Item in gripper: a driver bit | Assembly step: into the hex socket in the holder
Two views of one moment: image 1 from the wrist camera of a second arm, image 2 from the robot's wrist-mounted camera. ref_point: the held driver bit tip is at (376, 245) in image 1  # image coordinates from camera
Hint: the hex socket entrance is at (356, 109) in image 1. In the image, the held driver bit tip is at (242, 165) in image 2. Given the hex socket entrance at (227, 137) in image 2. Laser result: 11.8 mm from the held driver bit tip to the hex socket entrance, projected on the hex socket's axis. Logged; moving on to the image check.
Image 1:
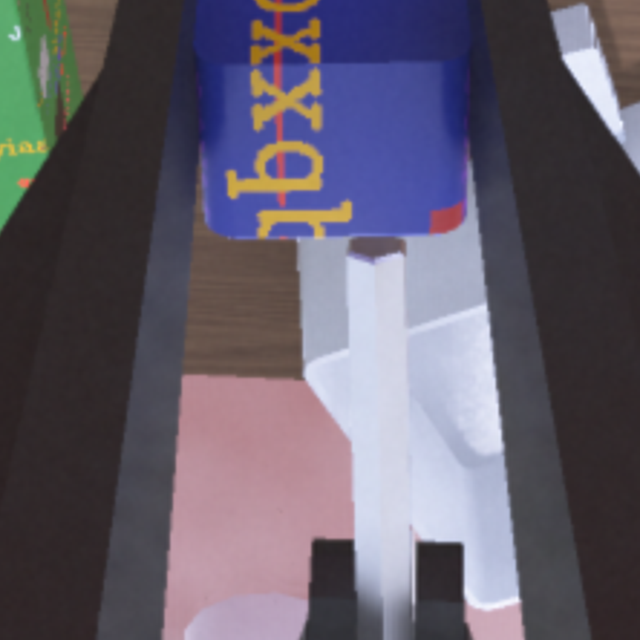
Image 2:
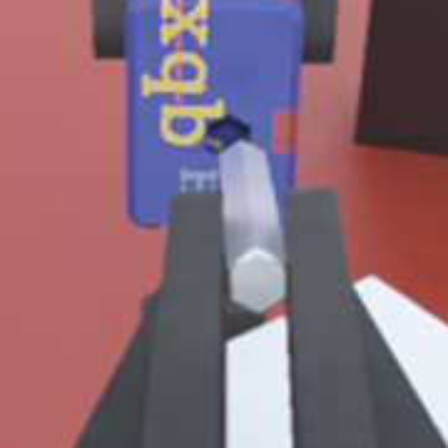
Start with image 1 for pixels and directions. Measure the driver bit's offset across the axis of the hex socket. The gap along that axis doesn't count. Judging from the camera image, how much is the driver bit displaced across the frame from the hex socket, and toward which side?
1.5 mm toward the right
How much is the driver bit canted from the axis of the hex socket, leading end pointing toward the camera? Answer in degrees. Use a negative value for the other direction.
-14
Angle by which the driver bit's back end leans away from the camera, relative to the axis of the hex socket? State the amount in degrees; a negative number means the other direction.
-14
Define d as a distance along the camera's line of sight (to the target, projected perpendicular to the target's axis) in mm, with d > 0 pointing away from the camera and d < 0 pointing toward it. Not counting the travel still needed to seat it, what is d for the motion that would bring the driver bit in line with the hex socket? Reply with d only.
2.2
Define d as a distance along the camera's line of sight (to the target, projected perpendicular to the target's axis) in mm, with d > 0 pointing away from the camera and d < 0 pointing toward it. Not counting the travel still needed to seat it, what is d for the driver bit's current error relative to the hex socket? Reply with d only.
-2.2
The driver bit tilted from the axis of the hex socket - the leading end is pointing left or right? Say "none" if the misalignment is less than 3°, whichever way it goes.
none
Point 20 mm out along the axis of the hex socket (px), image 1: (358, 303)
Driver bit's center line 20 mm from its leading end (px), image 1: (381, 464)
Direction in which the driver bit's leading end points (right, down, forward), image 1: [-0.03, -0.95, -0.30]
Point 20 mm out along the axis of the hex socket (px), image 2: (227, 221)
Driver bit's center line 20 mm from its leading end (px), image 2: (248, 207)
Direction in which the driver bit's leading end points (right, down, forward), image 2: [0.00, -0.19, 0.98]
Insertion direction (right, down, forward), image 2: [0.02, -0.42, 0.91]
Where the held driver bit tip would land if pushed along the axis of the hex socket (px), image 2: (241, 119)
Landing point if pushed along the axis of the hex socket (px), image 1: (375, 127)
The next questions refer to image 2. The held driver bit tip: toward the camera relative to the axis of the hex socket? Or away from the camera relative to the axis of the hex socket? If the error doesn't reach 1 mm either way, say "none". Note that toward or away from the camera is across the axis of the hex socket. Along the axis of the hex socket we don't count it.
Toward
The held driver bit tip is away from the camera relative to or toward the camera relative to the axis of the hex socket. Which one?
Toward
